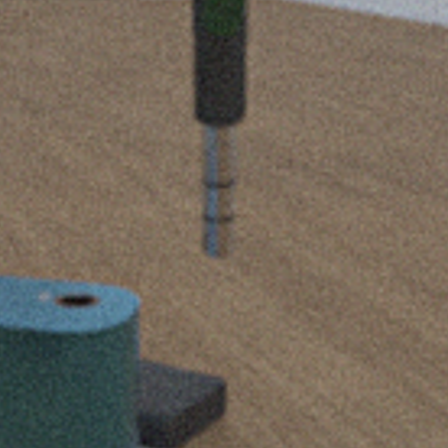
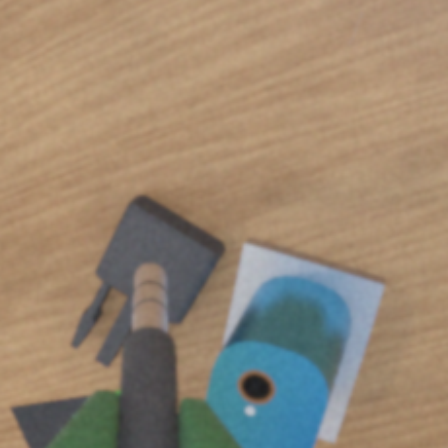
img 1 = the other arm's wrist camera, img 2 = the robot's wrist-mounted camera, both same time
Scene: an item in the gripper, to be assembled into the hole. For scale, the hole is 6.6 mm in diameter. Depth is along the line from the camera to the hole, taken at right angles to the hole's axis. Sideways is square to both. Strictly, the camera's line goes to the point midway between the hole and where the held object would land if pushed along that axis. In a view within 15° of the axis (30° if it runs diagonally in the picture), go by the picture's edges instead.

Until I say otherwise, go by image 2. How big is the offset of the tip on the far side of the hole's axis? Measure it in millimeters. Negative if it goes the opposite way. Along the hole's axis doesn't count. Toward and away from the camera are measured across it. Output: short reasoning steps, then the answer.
Image 2: tip at (150, 275), hole at (256, 387)
Image 1: tip at (218, 252), hole at (77, 300)
Let g be the gap along the axis, d the offset away from image 2's camera, and s the offset to the right in image 2
s ≈ -30.9 mm
In image 2 it looks -11.2 mm out along the axis: 0.56 g + 0.82 d + 0.12 s = -11.2
In image 1 it looks 9.0 mm out along the axis: 0.95 g + 0.18 d - 0.26 s = 9.0
Solving: g = 3.2 mm, d = -11.3 mm
=> -11.3
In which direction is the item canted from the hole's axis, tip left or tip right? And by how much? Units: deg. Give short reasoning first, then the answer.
Tip at (150, 275)
50 mm back along its center line: (148, 415)
If it were straight, that would be at (43, 403)
The difference has a component of 95.7 px right
At about 6.42 px/mm, that's 95.7 / 6.42 = 14.9 mm
Its back end leans asin(14.9 / 50) = 17° that way, so its tip points left
=> 17 degrees left
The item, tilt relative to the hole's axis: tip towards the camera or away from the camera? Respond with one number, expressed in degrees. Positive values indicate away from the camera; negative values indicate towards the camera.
+9
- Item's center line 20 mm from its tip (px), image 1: (219, 163)
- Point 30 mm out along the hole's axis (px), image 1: (76, 132)
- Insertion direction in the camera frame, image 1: [-0.01, 0.96, 0.26]
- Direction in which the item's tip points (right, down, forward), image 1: [0.03, 0.82, 0.57]
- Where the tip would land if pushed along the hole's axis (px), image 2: (155, 269)
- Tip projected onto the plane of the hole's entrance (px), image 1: (217, 268)
